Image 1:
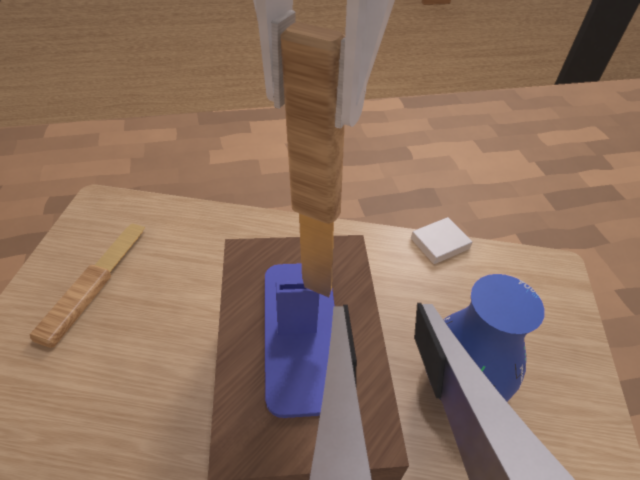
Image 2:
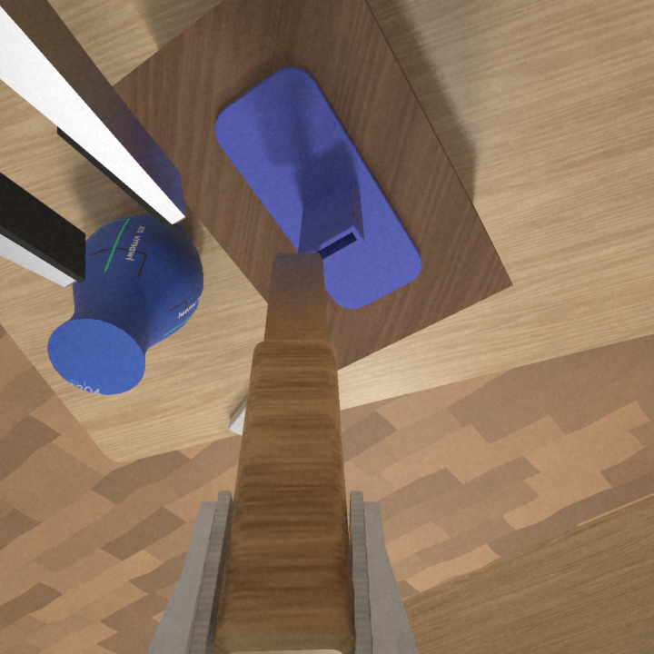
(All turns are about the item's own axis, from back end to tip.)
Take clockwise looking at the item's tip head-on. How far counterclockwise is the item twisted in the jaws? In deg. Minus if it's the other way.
0
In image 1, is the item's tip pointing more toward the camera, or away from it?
Away
